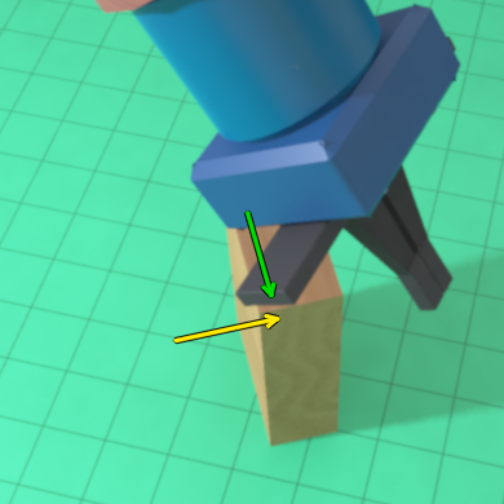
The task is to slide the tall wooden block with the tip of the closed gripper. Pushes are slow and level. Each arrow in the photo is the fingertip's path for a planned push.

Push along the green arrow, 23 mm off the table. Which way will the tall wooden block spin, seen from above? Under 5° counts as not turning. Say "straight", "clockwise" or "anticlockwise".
straight
